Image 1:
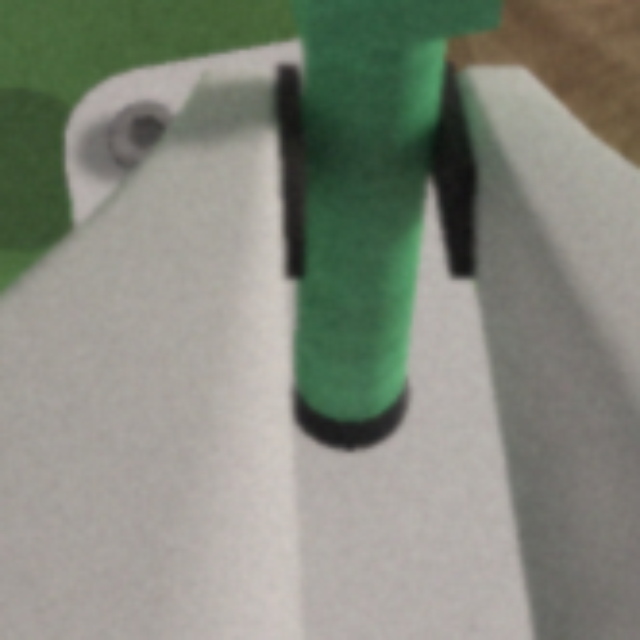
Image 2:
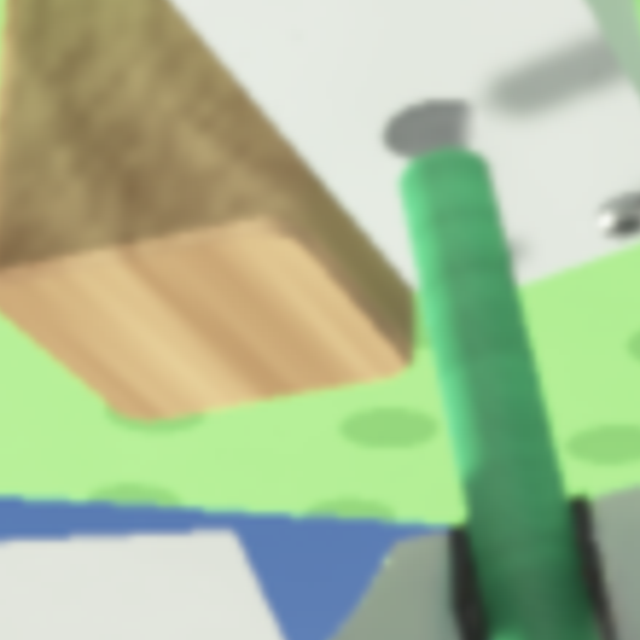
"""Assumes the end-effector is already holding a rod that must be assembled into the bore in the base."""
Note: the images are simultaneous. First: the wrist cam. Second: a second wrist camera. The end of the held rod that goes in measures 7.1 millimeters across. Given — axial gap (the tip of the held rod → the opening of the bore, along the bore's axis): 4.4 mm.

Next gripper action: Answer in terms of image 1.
It's lined up and straight, so slide it straight in.
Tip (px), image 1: x=349, y=366
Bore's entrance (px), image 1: x=348, y=392
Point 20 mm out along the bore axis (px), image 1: x=358, y=262
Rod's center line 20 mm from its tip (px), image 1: x=359, y=230
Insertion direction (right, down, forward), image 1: [-0.01, 0.57, 0.82]
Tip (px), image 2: x=444, y=176
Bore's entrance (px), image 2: x=432, y=129
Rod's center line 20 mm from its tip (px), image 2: x=496, y=411
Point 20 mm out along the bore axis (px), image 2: x=483, y=357
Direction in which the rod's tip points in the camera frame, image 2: [-0.19, -0.82, 0.53]
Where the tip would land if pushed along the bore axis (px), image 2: x=433, y=129
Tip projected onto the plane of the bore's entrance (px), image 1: x=347, y=392
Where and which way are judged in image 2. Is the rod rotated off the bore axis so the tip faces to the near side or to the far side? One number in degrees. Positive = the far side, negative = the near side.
0.0
